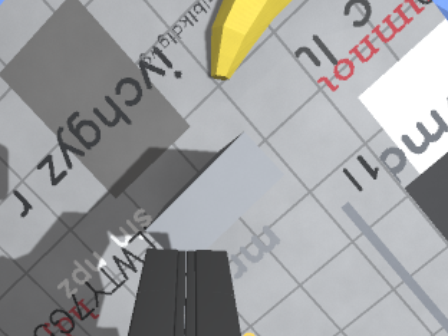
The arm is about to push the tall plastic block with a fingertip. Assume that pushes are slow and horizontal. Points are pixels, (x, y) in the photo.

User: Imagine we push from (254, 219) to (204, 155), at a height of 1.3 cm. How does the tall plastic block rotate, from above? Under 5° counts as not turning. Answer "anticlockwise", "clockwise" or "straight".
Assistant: anticlockwise

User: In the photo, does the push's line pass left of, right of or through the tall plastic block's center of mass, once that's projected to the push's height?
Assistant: Right of it

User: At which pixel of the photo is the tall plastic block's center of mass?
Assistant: (205, 195)
